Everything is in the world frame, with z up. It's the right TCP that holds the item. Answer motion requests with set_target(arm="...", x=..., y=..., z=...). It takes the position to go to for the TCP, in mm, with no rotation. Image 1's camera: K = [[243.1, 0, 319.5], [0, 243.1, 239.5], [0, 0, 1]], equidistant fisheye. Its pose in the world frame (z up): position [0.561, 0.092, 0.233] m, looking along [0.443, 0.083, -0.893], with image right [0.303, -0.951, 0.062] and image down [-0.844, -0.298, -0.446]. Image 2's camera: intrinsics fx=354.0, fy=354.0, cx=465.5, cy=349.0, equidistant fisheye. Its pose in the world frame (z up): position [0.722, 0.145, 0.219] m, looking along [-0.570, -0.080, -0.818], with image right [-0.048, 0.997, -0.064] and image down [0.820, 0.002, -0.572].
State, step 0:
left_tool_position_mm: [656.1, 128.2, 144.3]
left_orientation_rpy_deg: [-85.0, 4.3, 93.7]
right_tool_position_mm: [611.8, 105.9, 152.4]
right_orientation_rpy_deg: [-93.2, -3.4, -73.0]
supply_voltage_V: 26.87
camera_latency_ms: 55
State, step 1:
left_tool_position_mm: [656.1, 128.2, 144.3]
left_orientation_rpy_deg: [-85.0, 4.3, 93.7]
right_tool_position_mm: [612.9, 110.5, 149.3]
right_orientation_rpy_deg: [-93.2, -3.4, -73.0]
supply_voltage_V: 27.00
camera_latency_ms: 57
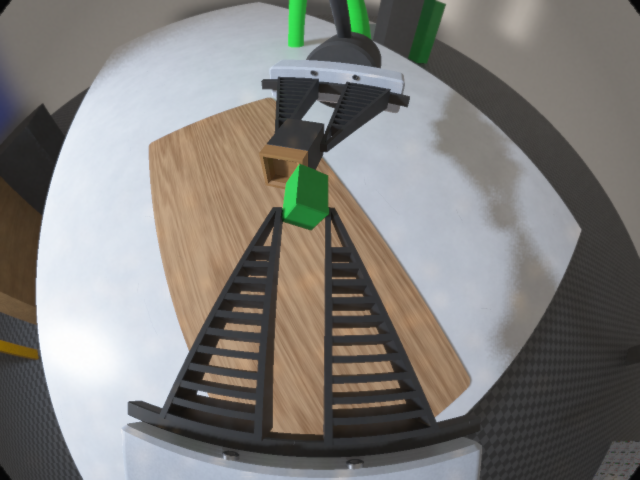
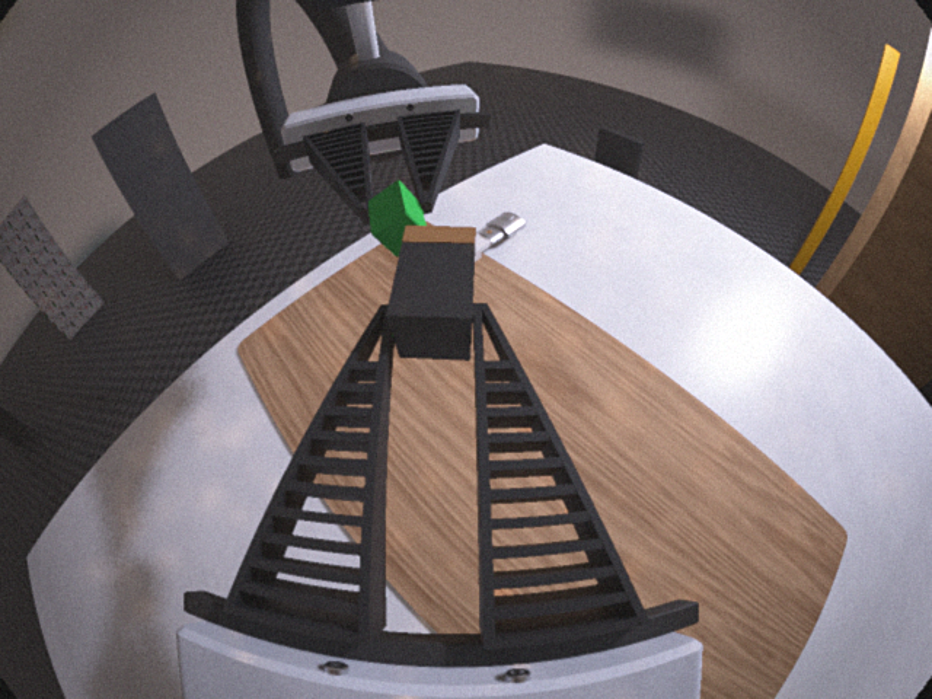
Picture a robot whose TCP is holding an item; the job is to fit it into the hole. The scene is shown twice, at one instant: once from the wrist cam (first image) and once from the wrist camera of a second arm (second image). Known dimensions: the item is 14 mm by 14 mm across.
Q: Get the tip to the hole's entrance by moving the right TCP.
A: set_target(arm="right", x=615.7, y=123.9, z=144.5)
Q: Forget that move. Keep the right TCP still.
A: set_target(arm="right", x=612.9, y=110.5, z=149.3)
